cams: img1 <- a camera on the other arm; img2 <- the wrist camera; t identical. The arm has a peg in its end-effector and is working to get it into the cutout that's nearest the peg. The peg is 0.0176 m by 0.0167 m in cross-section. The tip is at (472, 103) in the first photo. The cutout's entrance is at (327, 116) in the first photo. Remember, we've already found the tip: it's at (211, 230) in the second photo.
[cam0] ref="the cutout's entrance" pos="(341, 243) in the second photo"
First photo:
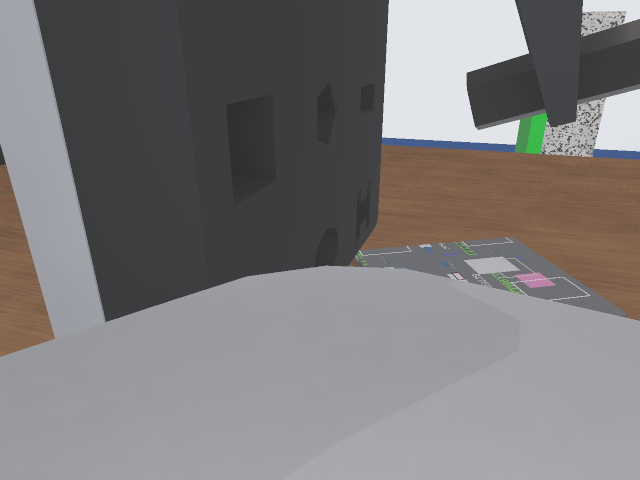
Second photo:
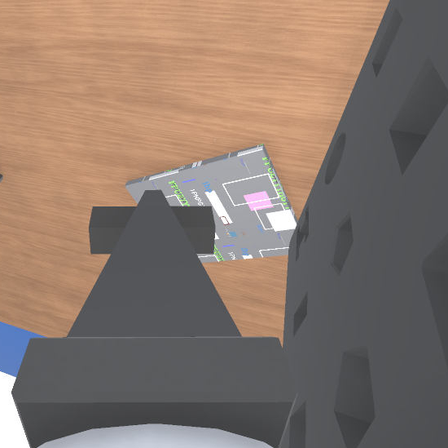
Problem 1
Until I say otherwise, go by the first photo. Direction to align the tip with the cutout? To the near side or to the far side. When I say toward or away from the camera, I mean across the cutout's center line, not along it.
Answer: Near side

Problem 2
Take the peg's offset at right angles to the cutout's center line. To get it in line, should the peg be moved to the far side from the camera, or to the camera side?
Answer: To the camera side, 2.4 mm.

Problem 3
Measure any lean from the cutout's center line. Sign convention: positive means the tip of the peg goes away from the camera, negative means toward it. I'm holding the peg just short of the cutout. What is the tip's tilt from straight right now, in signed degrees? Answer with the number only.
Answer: 3

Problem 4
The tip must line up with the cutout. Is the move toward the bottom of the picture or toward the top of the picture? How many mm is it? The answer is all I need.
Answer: Down, 5.7 mm

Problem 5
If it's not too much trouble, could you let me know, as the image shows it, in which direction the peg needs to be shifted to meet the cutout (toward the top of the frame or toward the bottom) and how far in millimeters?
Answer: Toward the bottom of the frame, 5.7 mm

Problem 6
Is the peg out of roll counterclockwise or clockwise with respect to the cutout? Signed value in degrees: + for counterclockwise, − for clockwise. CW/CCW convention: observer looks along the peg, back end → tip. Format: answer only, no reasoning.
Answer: 3

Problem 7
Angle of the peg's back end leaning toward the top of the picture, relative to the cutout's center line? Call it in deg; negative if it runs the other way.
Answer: 18

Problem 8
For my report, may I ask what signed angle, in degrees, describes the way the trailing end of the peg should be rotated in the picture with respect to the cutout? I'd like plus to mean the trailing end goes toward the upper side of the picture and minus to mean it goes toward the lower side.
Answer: -18°
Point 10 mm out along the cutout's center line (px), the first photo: (357, 117)
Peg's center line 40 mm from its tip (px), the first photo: (630, 59)
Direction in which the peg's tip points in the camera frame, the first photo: [-0.89, 0.16, 0.43]
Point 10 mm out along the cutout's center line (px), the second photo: (311, 236)
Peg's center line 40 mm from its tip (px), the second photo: (105, 231)
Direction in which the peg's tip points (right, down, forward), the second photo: [1.00, -0.01, -0.01]
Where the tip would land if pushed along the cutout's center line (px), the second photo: (338, 261)
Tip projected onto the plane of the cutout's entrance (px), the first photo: (330, 98)
